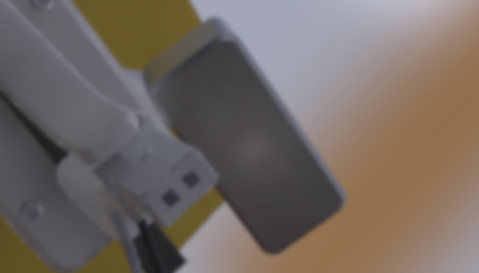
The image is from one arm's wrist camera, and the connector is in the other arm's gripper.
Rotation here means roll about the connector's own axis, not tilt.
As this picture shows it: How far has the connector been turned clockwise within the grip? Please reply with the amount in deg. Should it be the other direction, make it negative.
-1
